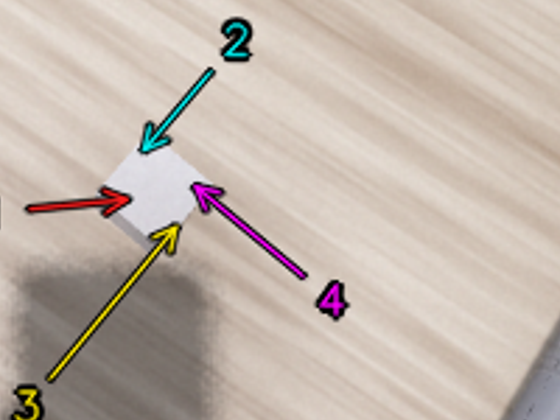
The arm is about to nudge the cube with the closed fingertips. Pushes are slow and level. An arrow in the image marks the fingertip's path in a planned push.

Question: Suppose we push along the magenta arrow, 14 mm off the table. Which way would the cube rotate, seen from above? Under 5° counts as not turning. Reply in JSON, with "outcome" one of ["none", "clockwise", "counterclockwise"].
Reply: {"outcome": "counterclockwise"}
